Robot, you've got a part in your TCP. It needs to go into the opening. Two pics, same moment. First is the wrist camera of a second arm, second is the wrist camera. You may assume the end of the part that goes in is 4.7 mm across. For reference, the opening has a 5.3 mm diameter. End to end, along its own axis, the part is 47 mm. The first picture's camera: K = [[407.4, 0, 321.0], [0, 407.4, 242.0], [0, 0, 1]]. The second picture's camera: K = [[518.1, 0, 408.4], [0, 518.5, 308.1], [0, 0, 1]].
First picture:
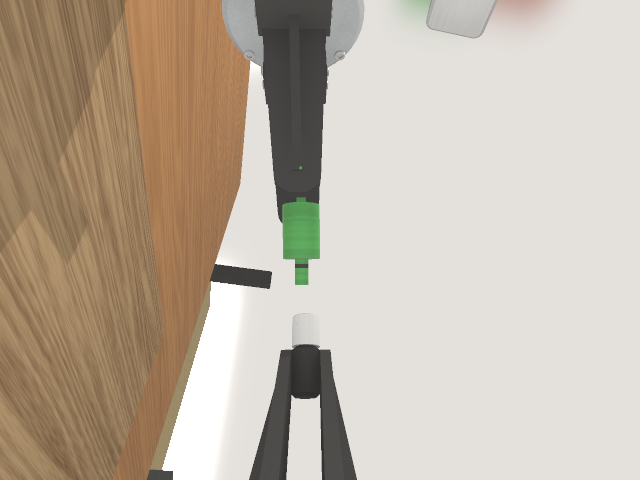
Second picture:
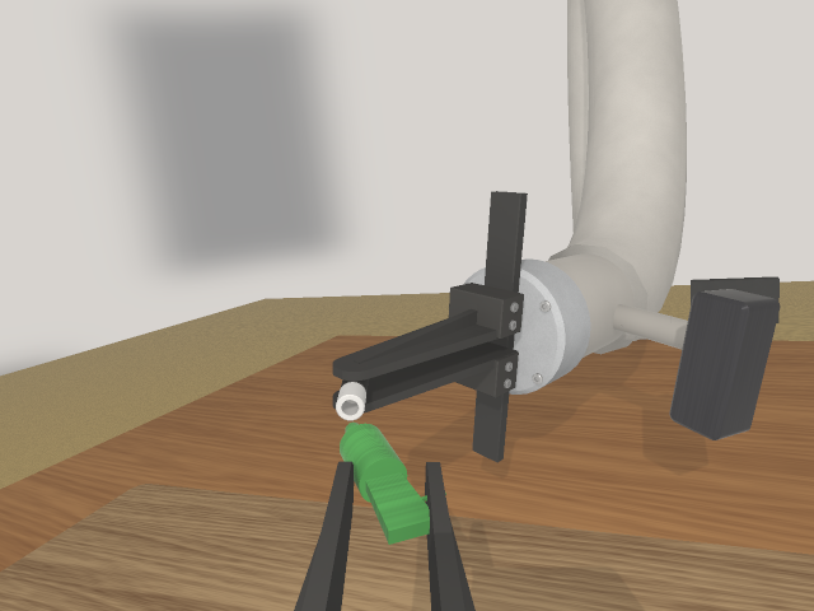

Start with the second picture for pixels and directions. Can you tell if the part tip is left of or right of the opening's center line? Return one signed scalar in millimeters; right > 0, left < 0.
1.9
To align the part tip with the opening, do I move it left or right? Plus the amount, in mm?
left, 1.9 mm
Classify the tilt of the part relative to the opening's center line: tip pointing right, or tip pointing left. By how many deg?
left, 21°
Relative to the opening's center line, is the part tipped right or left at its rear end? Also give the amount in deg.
right, 21°
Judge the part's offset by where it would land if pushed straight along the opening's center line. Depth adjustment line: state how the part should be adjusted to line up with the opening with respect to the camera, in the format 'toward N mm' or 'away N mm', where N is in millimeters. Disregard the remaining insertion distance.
toward 1.2 mm
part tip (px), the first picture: [301, 285]
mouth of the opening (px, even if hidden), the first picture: [306, 316]
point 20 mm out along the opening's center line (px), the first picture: [306, 261]
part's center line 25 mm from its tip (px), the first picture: [301, 212]
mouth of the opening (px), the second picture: [350, 408]
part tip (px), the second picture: [352, 429]
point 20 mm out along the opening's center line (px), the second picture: [343, 440]
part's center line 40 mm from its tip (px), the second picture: [402, 512]
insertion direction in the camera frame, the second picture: [-0.02, -0.27, 0.96]
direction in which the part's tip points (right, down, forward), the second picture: [-0.38, -0.27, 0.88]
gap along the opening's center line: 10.5 mm
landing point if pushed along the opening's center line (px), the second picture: [355, 412]
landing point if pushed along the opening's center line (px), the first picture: [301, 315]
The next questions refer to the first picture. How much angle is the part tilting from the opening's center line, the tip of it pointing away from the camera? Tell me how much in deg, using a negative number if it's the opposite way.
21
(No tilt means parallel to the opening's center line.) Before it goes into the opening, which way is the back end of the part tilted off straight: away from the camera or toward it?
The back end is tilted 21° toward the camera.
